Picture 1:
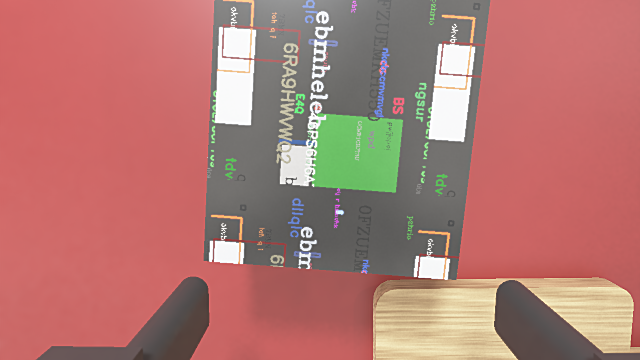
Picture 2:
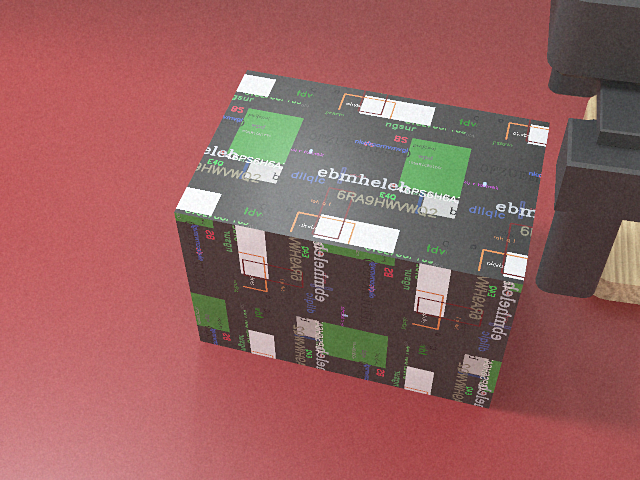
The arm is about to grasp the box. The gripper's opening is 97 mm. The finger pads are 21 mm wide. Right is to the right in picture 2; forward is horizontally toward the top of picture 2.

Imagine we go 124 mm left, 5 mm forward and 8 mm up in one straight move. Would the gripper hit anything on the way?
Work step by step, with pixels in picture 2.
Path of the gripper's tip: (568, 178) to (251, 158)
Height above the table: 95 mm to 103 mm
Nothing is in the way.
Answer: No
